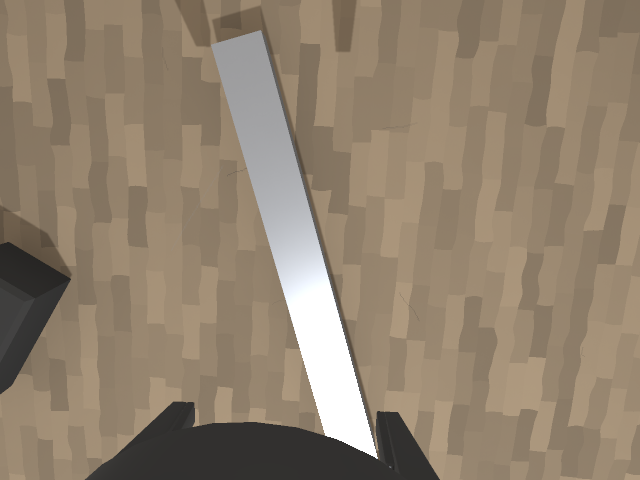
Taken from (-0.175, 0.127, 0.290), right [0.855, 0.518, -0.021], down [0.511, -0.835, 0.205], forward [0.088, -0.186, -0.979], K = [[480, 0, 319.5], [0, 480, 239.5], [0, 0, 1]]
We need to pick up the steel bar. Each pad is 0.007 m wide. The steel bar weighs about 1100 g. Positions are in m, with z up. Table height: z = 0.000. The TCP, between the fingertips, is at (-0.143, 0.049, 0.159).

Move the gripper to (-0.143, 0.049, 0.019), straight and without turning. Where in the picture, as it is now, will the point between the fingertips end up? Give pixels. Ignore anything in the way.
(307, 282)

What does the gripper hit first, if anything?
Nothing
